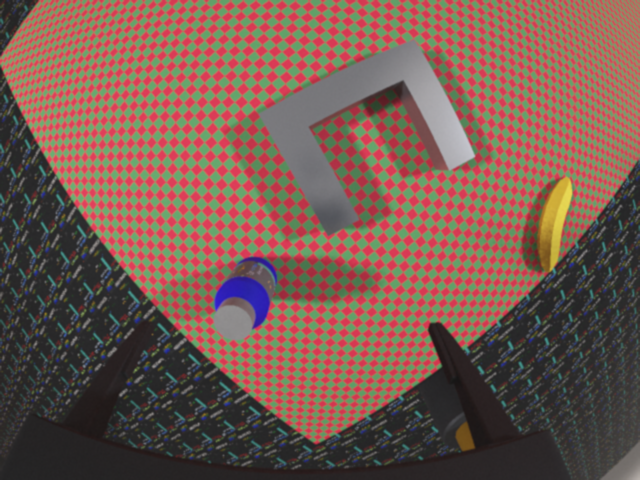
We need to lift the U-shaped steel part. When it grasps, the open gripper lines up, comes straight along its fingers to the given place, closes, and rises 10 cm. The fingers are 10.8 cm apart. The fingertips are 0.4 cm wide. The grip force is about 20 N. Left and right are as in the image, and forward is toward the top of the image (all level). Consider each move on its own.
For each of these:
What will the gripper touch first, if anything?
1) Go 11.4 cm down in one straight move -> Nothing
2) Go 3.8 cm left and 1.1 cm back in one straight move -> Nothing
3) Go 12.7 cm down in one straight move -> Nothing
